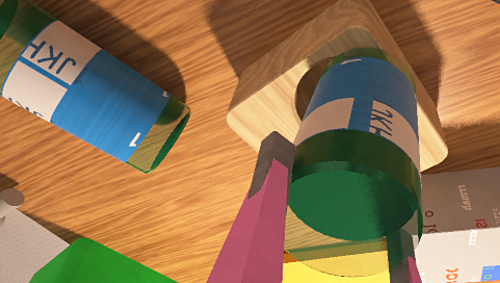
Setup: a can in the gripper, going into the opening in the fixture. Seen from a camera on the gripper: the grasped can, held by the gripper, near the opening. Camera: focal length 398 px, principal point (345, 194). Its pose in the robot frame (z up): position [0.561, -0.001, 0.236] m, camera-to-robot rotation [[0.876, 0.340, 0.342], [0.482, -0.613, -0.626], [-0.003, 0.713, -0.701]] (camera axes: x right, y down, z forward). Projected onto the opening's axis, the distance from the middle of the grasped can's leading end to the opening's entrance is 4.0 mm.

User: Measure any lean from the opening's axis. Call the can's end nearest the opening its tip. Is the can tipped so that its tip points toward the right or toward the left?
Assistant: Its tip points toward the right.

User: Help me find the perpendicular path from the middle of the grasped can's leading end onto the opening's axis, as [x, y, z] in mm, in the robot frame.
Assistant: [-7.0, -13.9, 0.0]

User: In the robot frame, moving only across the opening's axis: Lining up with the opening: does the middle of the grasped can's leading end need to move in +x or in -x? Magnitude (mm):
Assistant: -x, 7 mm

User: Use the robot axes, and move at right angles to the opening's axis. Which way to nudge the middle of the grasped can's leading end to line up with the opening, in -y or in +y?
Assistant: -y

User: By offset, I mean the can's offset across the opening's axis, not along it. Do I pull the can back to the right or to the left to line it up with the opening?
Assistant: left

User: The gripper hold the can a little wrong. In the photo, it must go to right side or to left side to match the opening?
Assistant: Left side

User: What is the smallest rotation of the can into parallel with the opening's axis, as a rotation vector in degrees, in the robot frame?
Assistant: [3, 9, 0]

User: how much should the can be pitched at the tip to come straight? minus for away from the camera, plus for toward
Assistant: +7°

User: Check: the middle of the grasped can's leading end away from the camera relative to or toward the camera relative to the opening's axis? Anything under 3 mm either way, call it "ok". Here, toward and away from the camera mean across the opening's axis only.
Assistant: Toward

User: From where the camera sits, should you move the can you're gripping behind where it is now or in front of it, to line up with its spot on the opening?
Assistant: Behind
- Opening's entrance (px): (342, 105)
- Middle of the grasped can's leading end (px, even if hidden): (366, 95)
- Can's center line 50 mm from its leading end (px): (358, 144)
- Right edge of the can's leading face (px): (412, 95)
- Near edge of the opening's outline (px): (340, 59)
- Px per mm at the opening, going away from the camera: 1.5
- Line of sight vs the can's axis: 25°
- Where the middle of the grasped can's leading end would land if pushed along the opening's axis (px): (366, 91)
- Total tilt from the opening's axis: 9°
